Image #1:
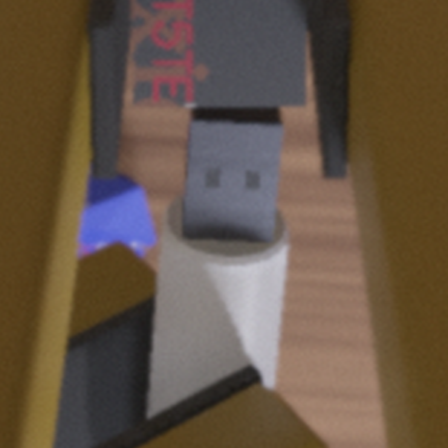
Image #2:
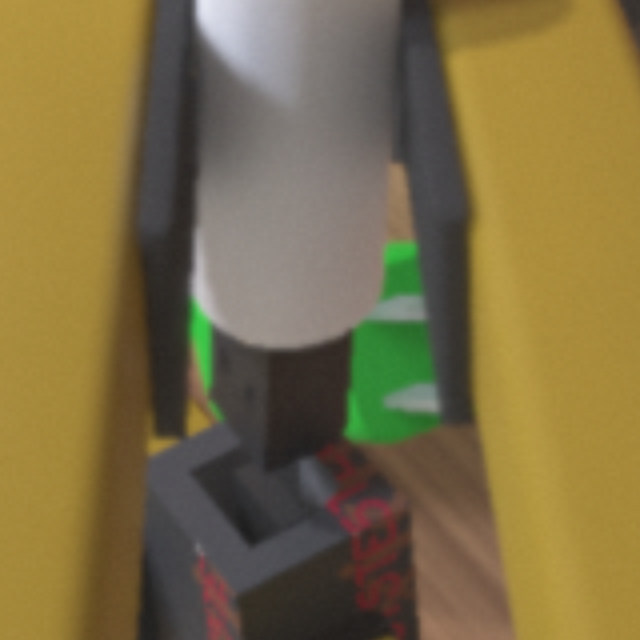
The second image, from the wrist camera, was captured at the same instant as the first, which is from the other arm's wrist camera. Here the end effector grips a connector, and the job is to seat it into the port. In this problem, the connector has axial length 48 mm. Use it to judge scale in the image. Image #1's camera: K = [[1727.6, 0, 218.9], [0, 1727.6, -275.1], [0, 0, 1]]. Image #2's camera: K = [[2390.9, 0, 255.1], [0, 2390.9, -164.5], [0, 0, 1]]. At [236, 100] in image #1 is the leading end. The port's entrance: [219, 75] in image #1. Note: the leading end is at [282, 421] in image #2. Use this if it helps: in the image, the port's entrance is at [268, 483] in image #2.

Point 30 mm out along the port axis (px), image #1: [219, 388]
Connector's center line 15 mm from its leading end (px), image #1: [223, 249]
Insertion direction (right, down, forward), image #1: [0.00, -0.98, -0.19]
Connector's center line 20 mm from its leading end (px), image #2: [291, 196]
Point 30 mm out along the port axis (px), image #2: [228, 135]
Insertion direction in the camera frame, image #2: [0.09, 0.86, 0.50]
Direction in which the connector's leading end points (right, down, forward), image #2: [-0.02, 0.85, 0.52]
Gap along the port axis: 3.3 mm
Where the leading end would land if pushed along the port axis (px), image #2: [286, 456]
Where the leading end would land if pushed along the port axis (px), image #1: [236, 65]
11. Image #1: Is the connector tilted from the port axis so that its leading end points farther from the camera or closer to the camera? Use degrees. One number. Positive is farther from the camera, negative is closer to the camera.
-5
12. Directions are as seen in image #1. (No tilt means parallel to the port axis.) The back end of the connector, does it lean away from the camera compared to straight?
Yes
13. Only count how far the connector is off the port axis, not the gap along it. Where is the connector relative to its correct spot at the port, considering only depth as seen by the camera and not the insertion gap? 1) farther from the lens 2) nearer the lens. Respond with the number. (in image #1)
1
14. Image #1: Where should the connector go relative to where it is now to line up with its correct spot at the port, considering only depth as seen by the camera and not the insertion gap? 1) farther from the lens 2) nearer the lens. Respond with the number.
2
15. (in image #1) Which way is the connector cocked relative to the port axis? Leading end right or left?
Right
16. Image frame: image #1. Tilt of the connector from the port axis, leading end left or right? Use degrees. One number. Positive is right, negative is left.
4
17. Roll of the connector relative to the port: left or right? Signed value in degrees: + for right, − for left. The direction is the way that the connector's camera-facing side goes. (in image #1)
2
